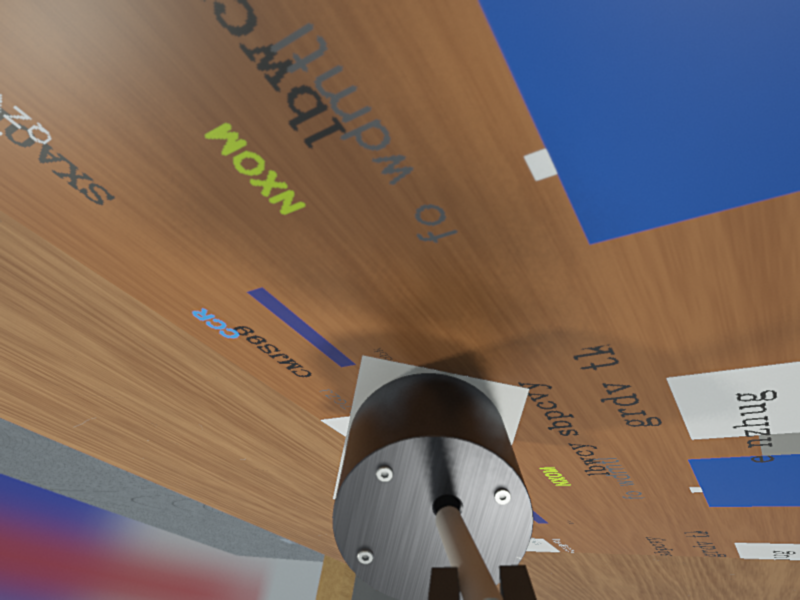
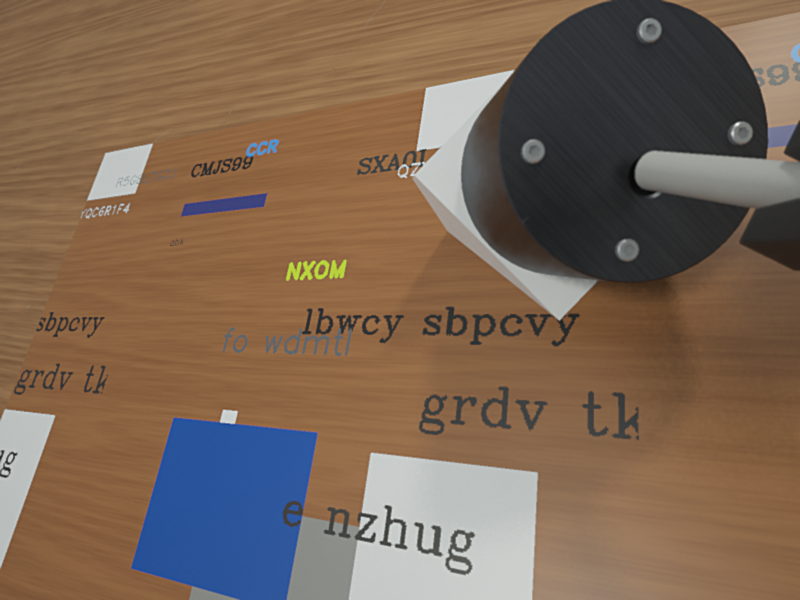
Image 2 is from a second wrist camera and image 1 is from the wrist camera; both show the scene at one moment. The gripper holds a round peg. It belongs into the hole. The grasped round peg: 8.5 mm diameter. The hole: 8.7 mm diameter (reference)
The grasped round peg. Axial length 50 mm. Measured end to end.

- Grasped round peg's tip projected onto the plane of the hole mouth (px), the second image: (642,173)
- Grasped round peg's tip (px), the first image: (448,520)
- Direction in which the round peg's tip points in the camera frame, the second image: [-0.25, -0.32, 0.92]
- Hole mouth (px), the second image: (648,176)
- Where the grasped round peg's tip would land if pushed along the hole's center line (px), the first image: (447,511)

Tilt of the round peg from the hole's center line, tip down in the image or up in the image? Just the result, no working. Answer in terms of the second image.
Up

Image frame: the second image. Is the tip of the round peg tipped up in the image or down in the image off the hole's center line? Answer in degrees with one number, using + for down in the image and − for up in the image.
-16
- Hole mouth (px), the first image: (447,507)
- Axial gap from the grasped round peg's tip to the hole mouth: 4 mm
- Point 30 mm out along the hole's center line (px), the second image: (741,151)
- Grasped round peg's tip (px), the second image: (651,170)

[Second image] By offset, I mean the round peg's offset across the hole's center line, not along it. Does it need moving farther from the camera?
Yes.
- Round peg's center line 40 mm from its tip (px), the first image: (478,590)

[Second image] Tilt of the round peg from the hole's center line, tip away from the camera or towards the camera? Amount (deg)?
Towards, 7°

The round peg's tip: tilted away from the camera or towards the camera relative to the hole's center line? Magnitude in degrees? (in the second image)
Towards, 7°

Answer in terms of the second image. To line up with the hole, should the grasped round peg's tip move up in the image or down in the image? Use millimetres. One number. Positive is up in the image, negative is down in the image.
-1
